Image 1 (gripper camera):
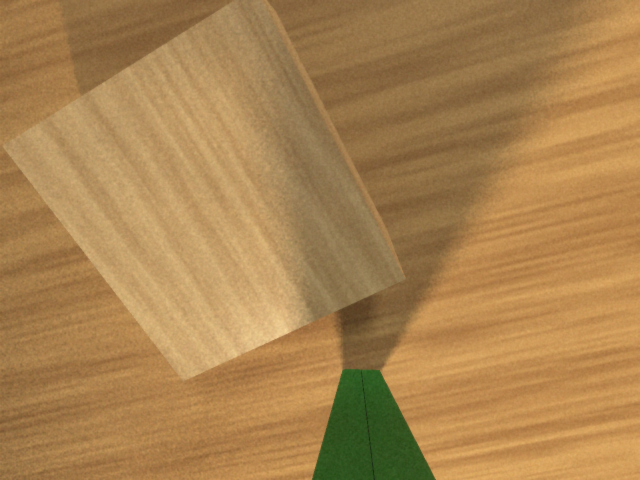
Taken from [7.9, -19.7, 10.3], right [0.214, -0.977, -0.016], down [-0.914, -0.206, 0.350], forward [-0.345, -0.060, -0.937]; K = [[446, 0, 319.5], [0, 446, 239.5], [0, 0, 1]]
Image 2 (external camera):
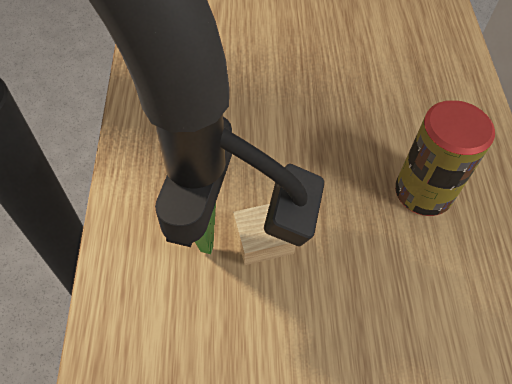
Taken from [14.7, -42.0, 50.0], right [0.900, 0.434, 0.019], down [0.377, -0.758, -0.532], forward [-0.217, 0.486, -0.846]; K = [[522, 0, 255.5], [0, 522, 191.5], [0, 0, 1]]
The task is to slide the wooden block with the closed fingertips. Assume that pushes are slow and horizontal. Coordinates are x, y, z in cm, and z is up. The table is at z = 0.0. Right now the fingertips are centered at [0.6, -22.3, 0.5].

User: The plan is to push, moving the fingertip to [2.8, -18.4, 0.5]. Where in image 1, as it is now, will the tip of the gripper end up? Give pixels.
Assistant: [227, 278]

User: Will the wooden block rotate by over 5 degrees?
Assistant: Yes

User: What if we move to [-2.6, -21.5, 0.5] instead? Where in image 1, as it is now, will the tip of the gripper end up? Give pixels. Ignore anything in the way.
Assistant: [308, 464]
